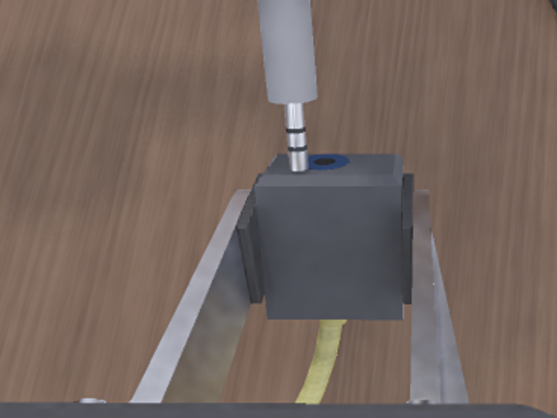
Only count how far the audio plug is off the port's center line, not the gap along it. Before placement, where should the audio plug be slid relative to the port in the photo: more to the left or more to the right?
It should be slid more to the right.
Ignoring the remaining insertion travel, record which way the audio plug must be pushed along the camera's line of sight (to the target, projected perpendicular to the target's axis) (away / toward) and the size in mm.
Away, 4.8 mm
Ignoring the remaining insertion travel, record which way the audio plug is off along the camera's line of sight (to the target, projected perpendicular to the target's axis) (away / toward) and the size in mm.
Toward, 4.8 mm
